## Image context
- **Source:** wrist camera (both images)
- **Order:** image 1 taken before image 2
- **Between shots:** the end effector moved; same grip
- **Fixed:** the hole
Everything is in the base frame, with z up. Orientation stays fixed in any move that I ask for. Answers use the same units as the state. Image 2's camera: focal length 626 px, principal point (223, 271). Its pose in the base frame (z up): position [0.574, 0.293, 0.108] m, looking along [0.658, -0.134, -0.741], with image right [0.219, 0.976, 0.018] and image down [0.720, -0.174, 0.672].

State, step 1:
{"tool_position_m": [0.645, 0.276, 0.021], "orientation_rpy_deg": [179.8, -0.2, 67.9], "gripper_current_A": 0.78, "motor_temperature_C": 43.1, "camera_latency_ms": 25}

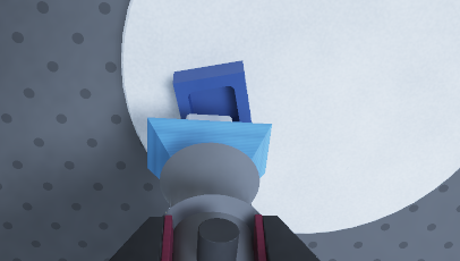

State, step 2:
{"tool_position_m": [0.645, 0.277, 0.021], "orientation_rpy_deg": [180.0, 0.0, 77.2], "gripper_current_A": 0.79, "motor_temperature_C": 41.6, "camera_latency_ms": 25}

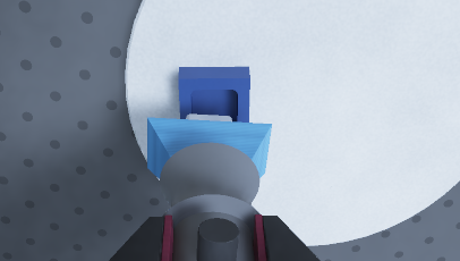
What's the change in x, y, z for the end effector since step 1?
[0.000, 0.001, 0.000]

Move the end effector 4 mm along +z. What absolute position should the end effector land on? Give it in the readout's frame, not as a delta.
[0.645, 0.277, 0.025]
